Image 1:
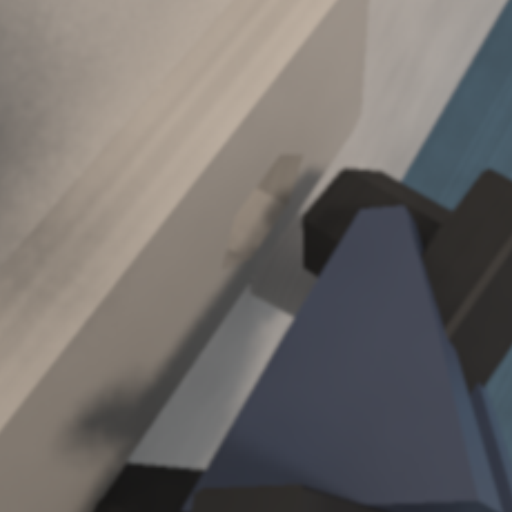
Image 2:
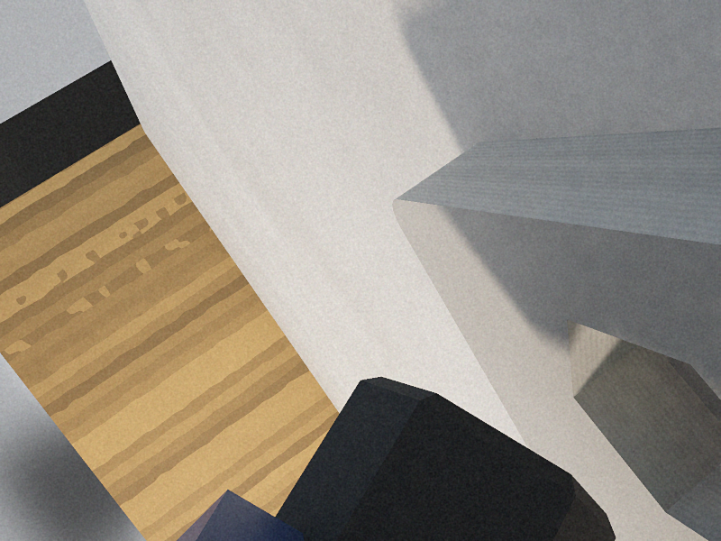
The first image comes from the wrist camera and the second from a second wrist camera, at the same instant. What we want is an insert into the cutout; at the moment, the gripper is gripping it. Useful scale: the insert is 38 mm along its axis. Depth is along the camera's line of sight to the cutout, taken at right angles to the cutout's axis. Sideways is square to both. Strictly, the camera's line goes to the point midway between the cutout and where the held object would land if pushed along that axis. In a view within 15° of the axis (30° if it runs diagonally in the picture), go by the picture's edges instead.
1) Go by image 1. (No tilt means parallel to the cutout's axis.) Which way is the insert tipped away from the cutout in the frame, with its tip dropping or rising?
rising
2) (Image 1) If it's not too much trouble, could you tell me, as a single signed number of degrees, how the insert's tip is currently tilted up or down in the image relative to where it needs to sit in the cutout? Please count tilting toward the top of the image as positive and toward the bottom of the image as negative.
+4°
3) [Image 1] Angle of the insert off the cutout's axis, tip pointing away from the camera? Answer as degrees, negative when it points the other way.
+21
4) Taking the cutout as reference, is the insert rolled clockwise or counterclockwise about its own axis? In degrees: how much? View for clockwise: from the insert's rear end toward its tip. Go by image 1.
counterclockwise, 6°
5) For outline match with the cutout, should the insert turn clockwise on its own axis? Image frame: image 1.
yes
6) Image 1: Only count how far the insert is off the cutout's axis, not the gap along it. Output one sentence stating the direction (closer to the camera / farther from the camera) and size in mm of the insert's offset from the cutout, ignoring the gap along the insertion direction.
The insert is 8 mm farther from the camera.
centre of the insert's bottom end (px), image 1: [338, 215]
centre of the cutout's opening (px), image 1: [264, 210]
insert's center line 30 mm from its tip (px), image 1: [465, 293]
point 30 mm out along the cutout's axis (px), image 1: [413, 290]
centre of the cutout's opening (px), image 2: [675, 451]
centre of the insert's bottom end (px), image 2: [489, 442]
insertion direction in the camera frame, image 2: [0.80, -0.56, 0.19]
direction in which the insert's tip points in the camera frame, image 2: [0.53, -0.82, 0.23]
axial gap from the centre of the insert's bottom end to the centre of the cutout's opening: 10 mm
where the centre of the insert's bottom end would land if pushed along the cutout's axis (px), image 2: [583, 367]
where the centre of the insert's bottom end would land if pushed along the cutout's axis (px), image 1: [289, 188]
